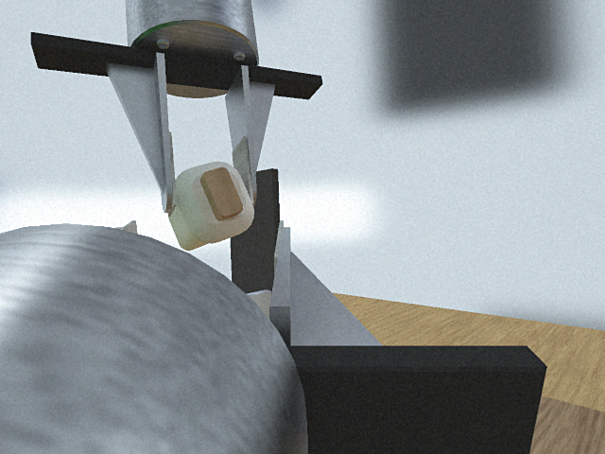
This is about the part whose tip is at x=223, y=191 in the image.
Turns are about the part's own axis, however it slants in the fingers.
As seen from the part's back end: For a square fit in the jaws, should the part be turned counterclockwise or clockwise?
Counterclockwise
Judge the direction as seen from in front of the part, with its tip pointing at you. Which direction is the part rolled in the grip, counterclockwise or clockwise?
Counterclockwise
